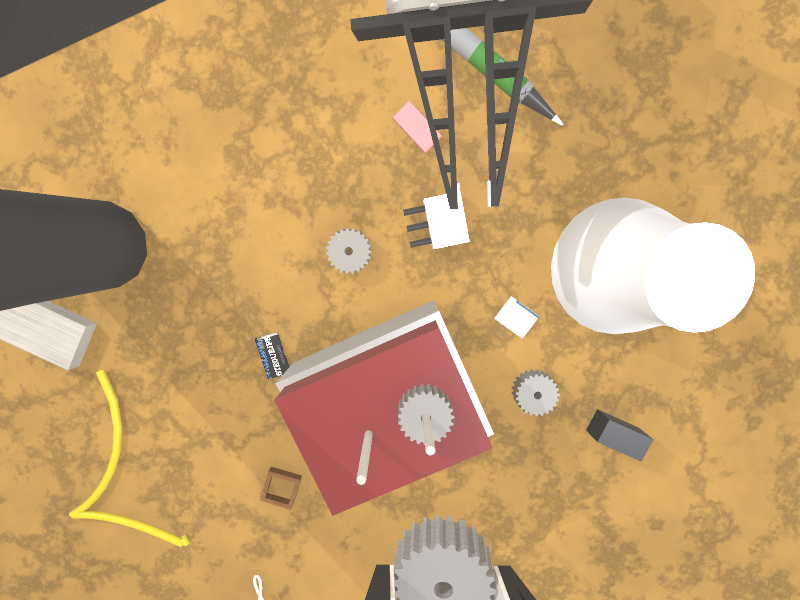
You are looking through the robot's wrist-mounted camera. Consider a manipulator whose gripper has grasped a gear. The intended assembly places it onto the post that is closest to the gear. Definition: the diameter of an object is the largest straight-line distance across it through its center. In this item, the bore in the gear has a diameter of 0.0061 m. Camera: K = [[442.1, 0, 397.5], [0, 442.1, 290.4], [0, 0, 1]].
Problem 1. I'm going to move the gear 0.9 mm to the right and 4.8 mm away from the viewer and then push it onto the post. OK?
No. That move goes the wrong way. Swing the gear's back end 5° to the right, pivoting on its leading end. Move the gear 0.9 mm to the right and 4.8 mm toward the viewer. Then slide it straight on.
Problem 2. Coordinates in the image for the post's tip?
(430, 451)
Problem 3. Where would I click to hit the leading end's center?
(442, 558)
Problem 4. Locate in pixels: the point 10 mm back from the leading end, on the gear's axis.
(443, 581)
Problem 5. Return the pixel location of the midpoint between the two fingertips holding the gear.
(443, 578)
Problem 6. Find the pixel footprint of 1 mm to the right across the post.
2.0
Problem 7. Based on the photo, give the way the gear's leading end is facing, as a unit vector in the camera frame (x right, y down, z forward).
[0.09, -0.17, 0.98]
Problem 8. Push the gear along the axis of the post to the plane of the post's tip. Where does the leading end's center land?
(430, 460)
